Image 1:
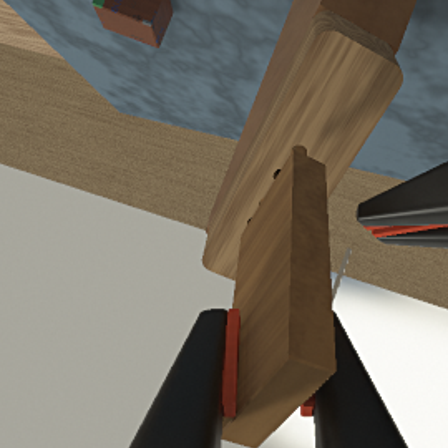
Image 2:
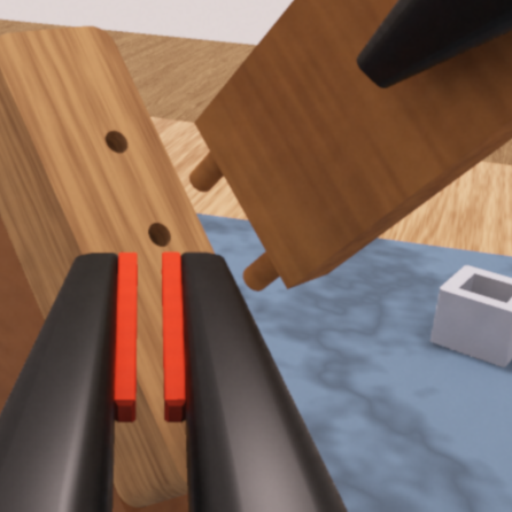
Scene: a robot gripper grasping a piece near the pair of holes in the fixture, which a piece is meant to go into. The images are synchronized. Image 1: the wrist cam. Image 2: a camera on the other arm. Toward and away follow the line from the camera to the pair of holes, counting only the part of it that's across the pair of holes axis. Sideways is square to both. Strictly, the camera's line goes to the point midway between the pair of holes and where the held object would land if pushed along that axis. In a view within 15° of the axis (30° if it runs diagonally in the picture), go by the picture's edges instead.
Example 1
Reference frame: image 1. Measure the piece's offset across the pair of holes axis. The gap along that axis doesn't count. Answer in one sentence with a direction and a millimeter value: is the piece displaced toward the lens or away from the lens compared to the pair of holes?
It is displaced 14.3 mm toward the lens.
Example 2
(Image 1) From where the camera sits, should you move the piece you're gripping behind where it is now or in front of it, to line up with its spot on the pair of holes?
Behind
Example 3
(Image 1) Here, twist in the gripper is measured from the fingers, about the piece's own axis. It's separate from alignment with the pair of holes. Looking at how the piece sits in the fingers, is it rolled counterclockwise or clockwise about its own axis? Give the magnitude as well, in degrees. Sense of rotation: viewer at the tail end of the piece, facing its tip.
27 degrees clockwise
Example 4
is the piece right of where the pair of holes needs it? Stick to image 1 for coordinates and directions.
yes
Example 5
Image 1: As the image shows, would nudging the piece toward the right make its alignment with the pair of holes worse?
Yes
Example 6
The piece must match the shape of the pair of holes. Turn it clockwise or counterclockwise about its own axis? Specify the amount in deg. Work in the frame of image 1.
1 degree counterclockwise
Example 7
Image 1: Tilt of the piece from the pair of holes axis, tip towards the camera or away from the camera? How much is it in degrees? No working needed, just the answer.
6 degrees towards
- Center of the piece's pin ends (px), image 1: [281, 178]
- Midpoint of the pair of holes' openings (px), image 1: [267, 200]
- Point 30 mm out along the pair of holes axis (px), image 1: [262, 260]
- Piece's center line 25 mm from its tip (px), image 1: [278, 239]
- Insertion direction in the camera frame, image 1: [0.04, -0.65, 0.76]
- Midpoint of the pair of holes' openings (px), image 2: [137, 187]
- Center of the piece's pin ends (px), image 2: [225, 230]
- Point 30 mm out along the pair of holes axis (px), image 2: [237, 96]
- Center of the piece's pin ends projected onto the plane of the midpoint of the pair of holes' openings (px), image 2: [183, 260]
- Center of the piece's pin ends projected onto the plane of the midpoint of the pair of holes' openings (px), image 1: [282, 156]
